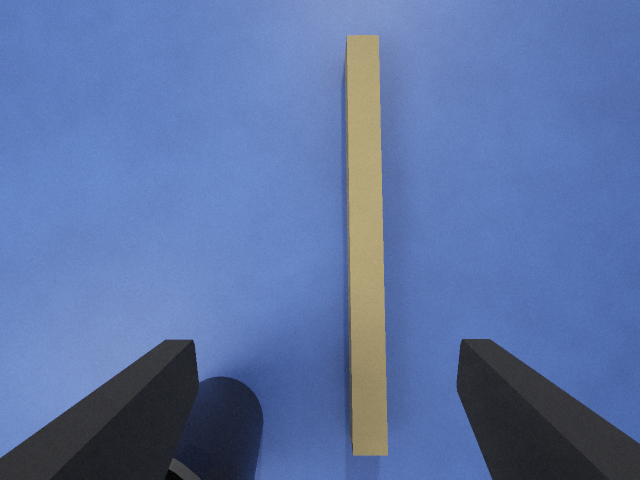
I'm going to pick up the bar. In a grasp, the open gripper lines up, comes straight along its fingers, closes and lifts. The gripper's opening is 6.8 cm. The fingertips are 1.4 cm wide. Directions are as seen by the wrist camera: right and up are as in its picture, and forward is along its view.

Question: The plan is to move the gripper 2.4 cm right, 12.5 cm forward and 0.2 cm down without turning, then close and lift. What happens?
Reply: It's held firmly, and lifts cleanly.

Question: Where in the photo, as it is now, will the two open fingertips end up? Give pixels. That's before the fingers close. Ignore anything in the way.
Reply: [305, 297] and [420, 296]
